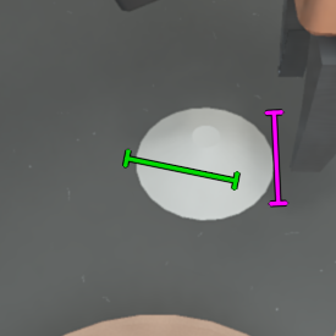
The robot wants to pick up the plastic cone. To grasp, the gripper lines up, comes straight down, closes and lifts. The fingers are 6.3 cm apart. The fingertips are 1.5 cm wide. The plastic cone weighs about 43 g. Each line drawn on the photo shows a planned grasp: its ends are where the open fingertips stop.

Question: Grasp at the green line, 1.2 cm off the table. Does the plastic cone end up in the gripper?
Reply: No.
